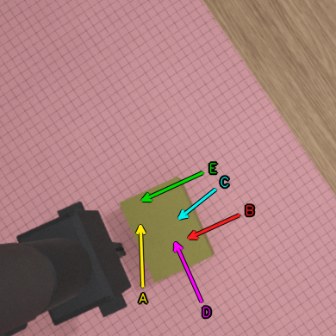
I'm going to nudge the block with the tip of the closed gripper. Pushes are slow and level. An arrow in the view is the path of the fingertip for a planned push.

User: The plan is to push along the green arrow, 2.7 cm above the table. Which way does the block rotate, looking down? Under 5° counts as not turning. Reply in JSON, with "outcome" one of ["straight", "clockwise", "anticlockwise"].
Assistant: {"outcome": "anticlockwise"}
